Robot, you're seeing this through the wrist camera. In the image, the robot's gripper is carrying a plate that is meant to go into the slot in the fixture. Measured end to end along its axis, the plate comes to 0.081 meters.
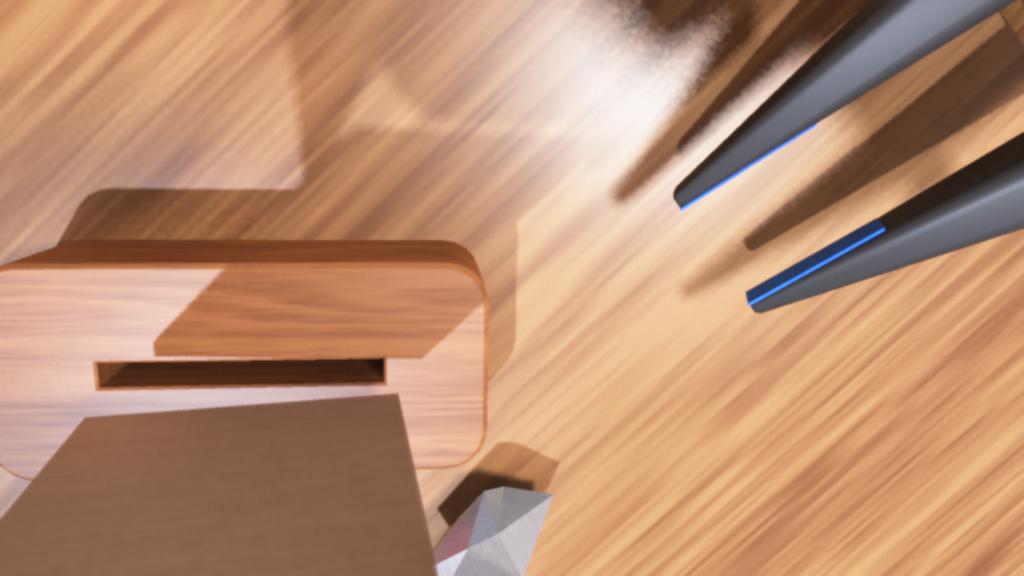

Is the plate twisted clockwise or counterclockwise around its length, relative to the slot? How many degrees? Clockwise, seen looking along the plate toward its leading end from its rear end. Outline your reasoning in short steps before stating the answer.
Across its leading end, its midline runs from (86, 425) to (398, 400)
Matched to the slot, that would run from (85, 422) to (398, 403)
So it's rolled about 1° counterclockwise
Final answer: Counterclockwise, 1 degree
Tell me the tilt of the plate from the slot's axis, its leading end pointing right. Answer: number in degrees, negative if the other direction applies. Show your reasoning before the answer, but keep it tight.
Leading end at (248, 412)
50 mm back along its center line: (210, 542)
If it were straight, that would be at (168, 545)
The difference has a component of 40.9 px right
At about 7.3 px/mm, that's 40.9 / 7.3 = 5.6 mm
Its rear end leans asin(5.6 / 50) = 6° that way, so its leading end points left
Final answer: -6
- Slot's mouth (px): (243, 373)
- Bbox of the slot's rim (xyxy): [95, 358, 384, 388]
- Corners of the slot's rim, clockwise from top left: (95, 363), (384, 358), (384, 383), (98, 388)
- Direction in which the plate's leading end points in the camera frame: [-0.22, -0.20, 0.95]
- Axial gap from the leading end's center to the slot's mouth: 18.6 mm
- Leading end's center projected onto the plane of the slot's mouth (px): (267, 381)
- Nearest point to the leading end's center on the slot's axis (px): (222, 403)
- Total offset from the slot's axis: 5.6 mm
